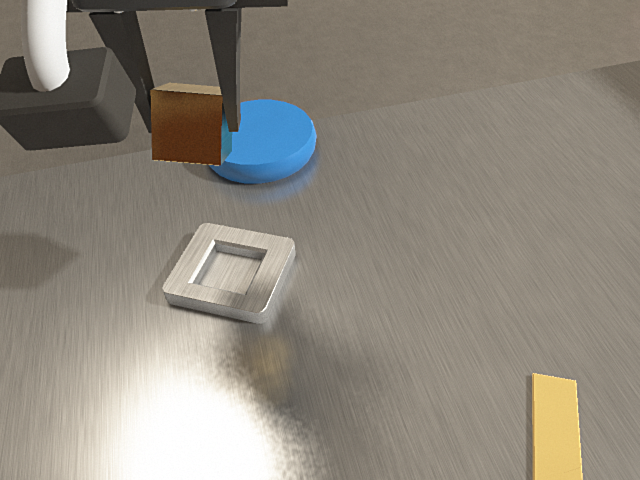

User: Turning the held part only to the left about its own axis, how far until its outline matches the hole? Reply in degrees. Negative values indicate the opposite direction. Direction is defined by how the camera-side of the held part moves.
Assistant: 15

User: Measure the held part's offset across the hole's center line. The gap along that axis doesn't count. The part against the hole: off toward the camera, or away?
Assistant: toward the camera

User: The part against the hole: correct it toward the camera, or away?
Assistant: away

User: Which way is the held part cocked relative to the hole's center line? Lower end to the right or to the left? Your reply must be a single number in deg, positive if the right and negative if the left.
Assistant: -13

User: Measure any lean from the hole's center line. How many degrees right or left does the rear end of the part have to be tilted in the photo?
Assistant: 13° left.

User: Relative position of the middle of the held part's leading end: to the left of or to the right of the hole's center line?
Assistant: Left

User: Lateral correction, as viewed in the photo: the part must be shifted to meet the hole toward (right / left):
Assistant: Right

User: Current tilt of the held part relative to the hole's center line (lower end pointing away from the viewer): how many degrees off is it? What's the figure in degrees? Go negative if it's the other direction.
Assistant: -23

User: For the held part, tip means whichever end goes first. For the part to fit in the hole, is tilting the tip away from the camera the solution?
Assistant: Yes

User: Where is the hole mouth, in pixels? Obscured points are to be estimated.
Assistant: (228,265)

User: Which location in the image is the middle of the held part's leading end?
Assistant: (193,155)

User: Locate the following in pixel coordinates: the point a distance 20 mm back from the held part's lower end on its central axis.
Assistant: (194,120)

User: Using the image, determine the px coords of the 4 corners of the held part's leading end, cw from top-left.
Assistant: (152,160), (169,146), (231,151), (220,165)

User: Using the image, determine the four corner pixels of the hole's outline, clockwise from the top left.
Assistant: (214,241), (264,251), (244,292), (191,281)

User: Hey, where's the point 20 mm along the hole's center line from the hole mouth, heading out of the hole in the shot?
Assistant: (224,246)

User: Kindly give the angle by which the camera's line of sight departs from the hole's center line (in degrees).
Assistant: 43

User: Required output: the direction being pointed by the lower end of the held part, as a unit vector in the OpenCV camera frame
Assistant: [-0.08, 0.93, 0.35]

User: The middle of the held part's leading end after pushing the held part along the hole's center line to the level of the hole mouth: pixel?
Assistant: (221,269)
